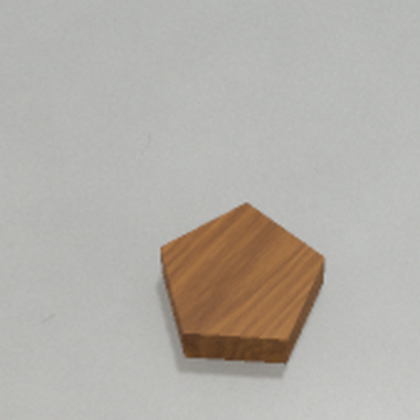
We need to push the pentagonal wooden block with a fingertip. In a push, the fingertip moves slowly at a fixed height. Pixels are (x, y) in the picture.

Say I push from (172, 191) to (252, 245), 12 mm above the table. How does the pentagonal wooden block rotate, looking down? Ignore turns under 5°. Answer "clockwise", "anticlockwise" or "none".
clockwise
